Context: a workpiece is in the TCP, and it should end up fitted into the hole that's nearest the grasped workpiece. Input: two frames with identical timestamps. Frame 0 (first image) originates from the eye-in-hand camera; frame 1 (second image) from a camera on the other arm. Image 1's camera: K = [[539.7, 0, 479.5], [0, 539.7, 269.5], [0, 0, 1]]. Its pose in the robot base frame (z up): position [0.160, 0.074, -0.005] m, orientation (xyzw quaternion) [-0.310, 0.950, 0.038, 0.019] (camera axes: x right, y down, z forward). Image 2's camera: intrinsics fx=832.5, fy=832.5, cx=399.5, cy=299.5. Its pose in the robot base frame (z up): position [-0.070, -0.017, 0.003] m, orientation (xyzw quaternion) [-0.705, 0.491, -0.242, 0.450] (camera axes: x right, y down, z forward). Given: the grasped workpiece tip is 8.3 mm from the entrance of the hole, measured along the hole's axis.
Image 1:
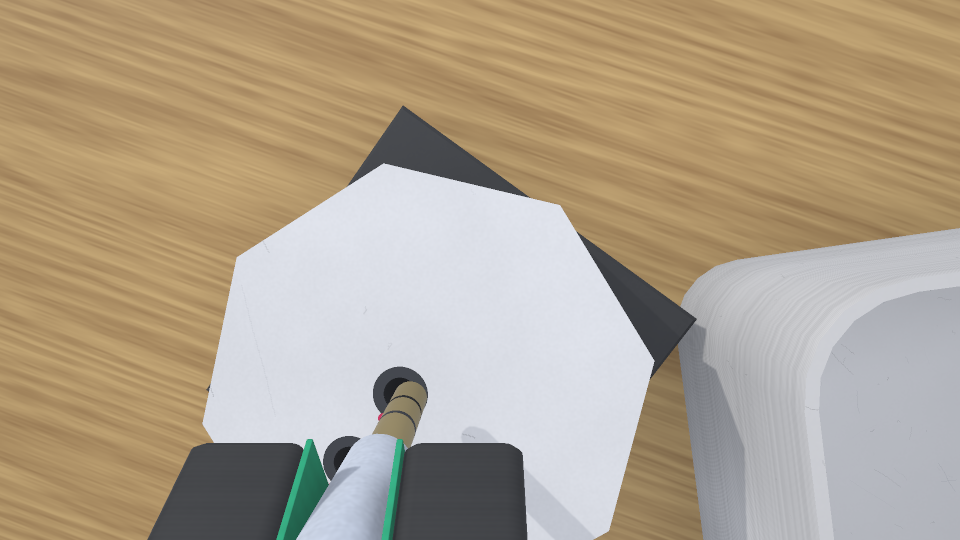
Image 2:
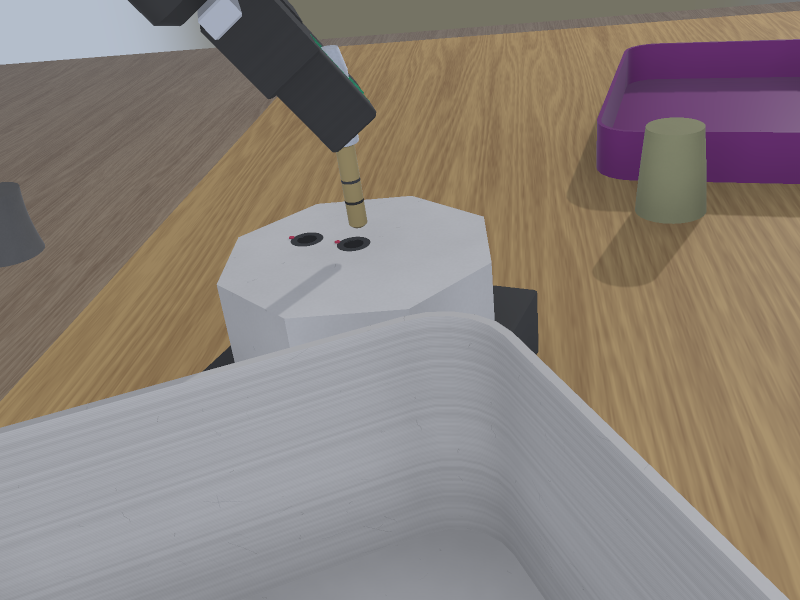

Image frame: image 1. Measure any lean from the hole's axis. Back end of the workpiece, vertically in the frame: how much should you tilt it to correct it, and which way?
2°, up
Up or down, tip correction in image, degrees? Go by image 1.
Down 2°
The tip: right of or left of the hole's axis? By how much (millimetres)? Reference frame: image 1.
3.9 mm right
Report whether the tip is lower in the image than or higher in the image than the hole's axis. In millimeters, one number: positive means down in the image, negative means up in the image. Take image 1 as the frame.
-2.2
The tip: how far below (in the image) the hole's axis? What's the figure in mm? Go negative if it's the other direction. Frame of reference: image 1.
-2.2
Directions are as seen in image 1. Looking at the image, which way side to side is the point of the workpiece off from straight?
Left
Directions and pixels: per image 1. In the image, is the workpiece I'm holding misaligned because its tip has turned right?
No
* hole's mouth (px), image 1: (400, 394)
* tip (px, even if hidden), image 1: (411, 395)
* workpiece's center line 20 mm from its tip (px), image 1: (392, 437)
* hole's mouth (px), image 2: (353, 243)
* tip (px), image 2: (358, 225)
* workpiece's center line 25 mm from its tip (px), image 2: (346, 156)
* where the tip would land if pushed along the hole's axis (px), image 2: (361, 247)
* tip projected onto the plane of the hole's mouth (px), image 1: (418, 384)
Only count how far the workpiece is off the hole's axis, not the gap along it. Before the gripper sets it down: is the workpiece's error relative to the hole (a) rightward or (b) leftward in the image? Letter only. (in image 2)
a
